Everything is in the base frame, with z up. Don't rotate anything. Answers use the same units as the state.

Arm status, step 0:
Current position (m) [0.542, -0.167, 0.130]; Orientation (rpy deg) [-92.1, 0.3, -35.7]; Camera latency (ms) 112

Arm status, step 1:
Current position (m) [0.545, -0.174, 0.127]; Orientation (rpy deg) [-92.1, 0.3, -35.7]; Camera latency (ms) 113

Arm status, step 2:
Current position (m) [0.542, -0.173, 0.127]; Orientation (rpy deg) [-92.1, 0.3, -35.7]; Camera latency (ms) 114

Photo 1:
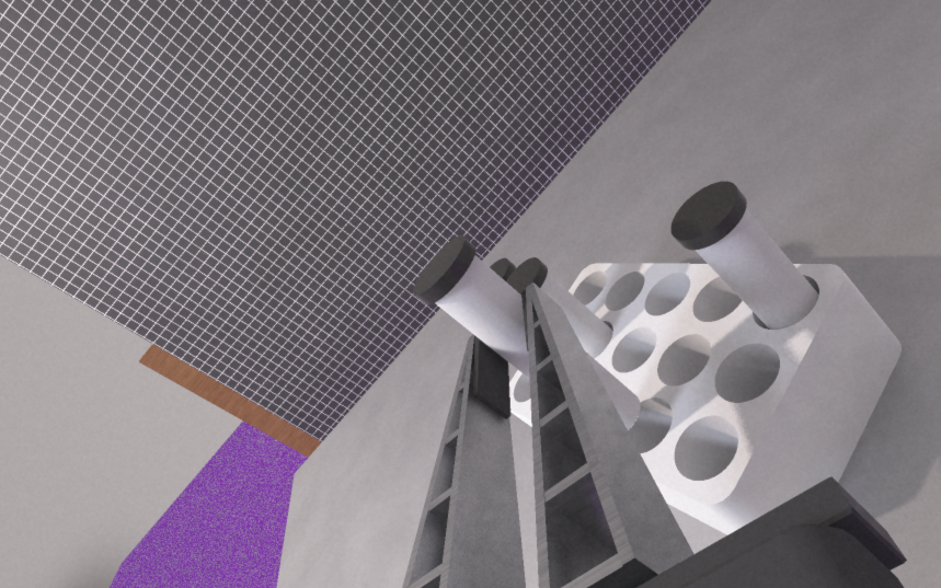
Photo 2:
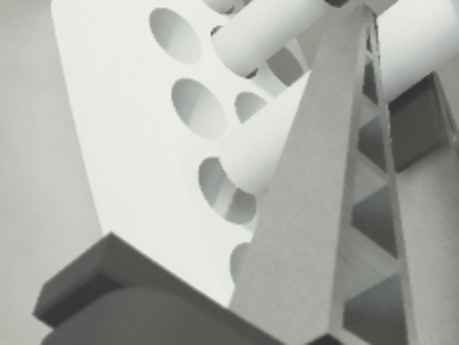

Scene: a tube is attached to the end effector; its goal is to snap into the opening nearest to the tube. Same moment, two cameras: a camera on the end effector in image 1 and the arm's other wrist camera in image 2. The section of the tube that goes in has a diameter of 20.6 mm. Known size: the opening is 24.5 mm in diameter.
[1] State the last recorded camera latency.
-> 114 ms

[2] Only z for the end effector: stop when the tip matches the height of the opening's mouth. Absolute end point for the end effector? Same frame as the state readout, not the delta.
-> [0.542, -0.173, 0.116]

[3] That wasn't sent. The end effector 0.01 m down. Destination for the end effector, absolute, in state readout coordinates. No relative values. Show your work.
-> Now at [0.542, -0.173, 0.127]
Move by [0.000, 0.000, -0.010]
x: 0.542 + 0.000 = 0.542
y: -0.173 + 0.000 = -0.173
z: 0.127 - 0.010 = 0.117
=> [0.542, -0.173, 0.117]
